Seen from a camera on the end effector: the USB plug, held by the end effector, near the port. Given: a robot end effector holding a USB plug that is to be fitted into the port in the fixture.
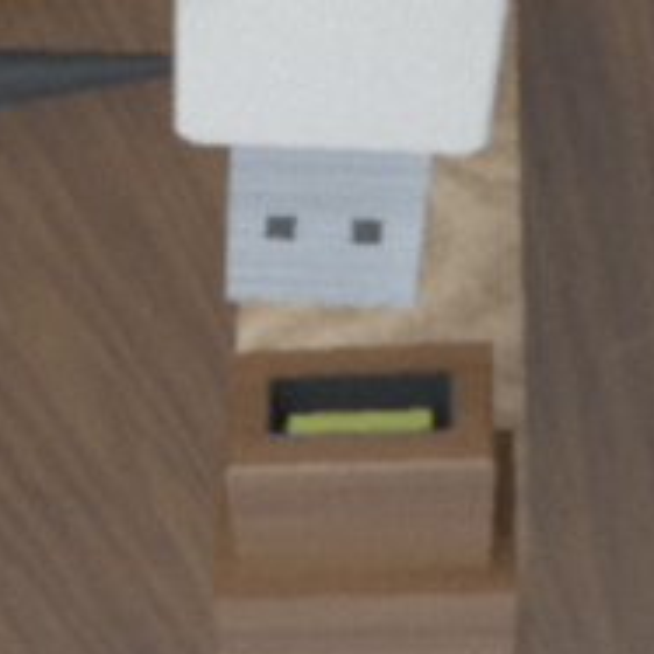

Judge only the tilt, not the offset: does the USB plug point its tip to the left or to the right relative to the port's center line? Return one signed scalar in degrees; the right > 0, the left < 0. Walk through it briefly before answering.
Tip at [320, 284]
10 mm back along its center line: [330, 146]
If it were straight, that would be at [312, 170]
The difference has a component of 19.2 px to the right
At about 16.85 px/mm, that's 19.2 / 16.85 = 1.1 mm
Its tail end leans asin(1.1 / 10) = 6° that way, so its tip points to the left
So: -6
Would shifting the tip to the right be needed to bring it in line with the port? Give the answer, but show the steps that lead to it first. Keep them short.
Tip at [320, 284], port at [359, 403]
Gap along the axis ≈ 10.2 mm
Pushed straight in, it lands at [326, 384]
Its miss has a component of 31.3 px to the left
Scale that way ≈ 14.7 px/mm
Offset = 31.3 / 14.7 = 2.1 mm
So: Yes
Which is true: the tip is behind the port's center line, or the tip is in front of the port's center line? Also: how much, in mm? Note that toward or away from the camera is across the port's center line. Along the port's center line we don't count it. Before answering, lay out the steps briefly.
Tip at [320, 284], port at [359, 403]
Gap along the axis ≈ 10.2 mm
Pushed straight in, it lands at [326, 384]
Its miss has a component of 22.0 px away from the viewer
Scale that way ≈ 11.71 px/mm
Offset = 22.0 / 11.71 = 1.9 mm
So: 1.9 mm behind
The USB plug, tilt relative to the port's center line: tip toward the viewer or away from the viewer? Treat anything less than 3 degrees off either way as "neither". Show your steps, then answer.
If it were straight, the USB plug would be seen about 41° from end-on
It's seen about 53° from end-on
Its tail end leans 53 - 41 = 12° away from the viewer, so its tip points toward the viewer
So: Toward
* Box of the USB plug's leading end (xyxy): [224, 258, 415, 311]
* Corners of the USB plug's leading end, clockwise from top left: [230, 258], [415, 267], [413, 311], [224, 301]
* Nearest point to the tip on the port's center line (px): [354, 304]
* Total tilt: 14 degrees
